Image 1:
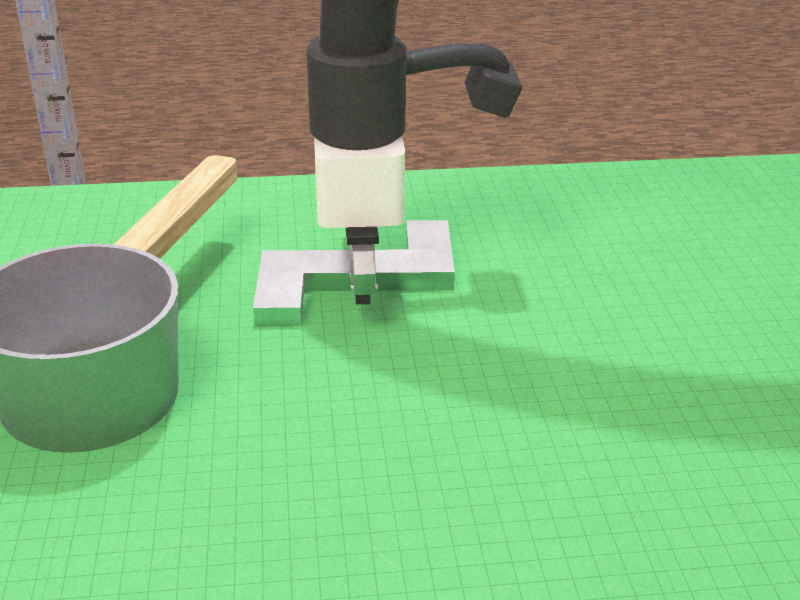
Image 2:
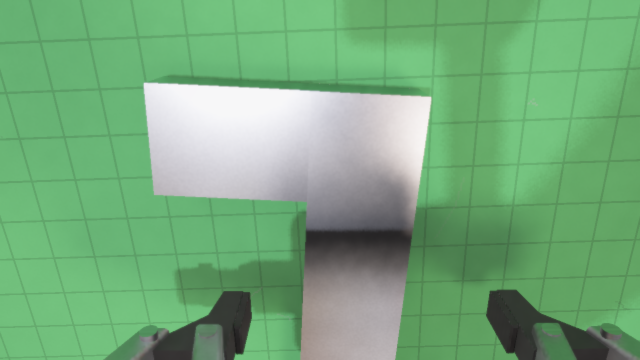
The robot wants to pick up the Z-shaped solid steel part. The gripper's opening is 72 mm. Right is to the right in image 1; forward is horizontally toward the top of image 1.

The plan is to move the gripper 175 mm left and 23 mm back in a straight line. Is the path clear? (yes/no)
no
